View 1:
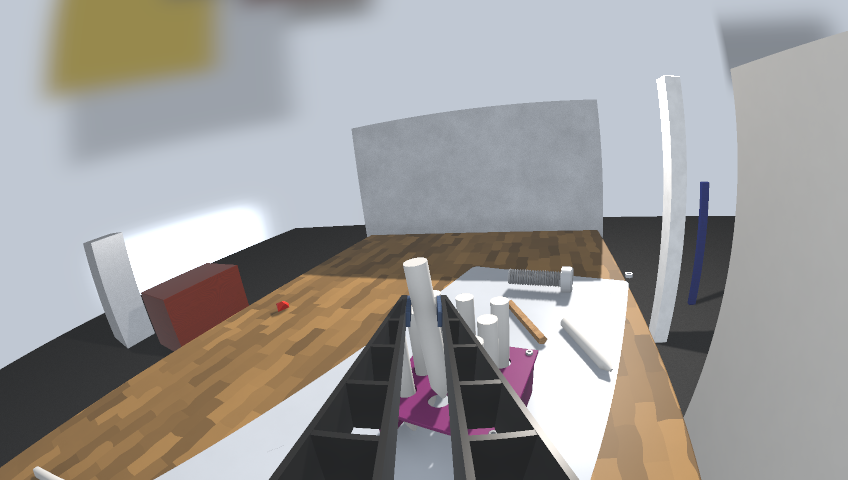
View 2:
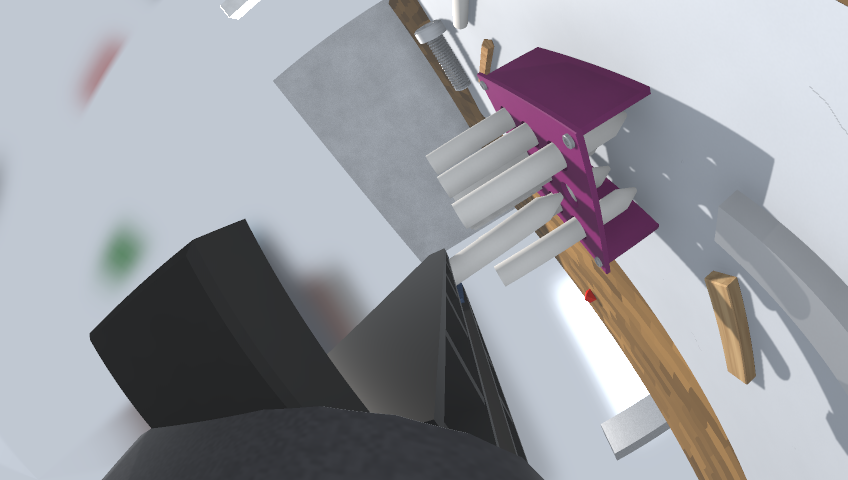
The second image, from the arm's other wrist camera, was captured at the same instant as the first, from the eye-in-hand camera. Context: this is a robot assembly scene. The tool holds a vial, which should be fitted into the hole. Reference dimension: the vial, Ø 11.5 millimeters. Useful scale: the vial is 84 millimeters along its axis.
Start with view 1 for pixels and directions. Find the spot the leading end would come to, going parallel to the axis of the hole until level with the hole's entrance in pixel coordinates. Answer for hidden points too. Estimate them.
(443, 401)
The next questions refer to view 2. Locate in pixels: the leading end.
(561, 195)
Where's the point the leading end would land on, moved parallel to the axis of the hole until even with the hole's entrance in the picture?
(568, 190)
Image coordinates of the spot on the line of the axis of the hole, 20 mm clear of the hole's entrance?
(532, 218)
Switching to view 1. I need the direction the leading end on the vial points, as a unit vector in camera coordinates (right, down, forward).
[0.18, 0.95, 0.26]
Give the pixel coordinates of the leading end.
(443, 396)
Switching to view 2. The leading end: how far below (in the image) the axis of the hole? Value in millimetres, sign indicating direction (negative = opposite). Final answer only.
-1.9
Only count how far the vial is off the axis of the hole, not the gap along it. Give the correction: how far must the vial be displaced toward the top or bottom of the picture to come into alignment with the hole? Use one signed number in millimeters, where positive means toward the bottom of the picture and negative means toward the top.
+1.9 mm
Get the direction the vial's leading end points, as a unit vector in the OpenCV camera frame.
[0.80, -0.57, -0.19]
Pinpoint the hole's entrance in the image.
(569, 195)
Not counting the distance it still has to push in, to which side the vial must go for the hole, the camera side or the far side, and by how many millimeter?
To the far side, 3.0 mm.
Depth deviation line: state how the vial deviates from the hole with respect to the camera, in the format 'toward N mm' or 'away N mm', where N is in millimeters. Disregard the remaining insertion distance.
toward 3.0 mm
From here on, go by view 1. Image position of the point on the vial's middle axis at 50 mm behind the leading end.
(428, 325)
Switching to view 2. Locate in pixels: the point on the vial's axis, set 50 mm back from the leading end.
(468, 261)
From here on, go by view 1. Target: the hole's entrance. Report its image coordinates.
(439, 399)
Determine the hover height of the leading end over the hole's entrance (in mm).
3.9 mm
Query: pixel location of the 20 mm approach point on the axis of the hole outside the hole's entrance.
(435, 373)
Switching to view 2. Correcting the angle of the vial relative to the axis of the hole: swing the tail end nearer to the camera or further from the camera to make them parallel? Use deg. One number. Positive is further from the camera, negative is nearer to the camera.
-1
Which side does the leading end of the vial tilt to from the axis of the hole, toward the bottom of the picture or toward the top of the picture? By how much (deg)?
Up, 4°
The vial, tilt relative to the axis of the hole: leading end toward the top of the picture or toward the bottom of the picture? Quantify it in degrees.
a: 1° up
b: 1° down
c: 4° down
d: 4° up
d
